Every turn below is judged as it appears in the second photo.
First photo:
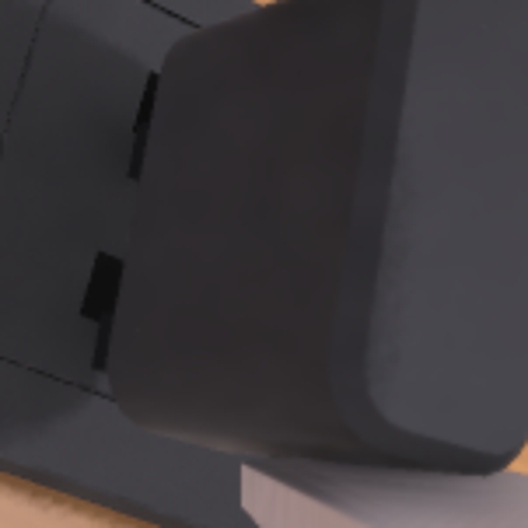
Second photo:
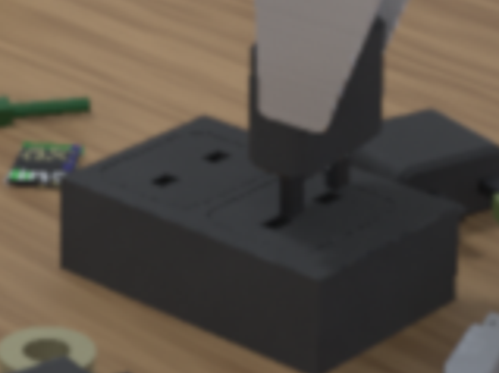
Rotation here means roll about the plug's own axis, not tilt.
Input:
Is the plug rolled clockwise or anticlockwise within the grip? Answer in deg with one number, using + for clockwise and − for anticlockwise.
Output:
17
